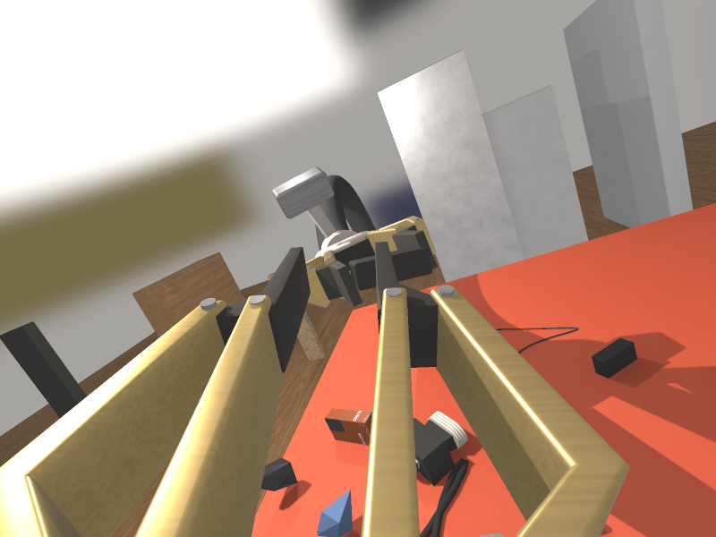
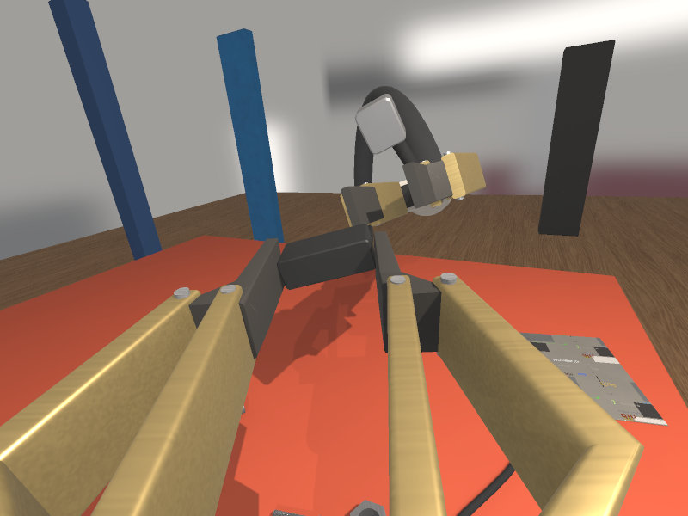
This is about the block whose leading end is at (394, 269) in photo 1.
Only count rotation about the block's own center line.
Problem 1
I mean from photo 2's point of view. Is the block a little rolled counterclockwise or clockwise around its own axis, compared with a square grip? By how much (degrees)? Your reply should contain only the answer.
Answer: counterclockwise, 11.6 deg
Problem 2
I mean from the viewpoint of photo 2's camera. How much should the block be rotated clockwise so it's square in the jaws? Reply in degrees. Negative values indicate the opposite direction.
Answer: +11.6
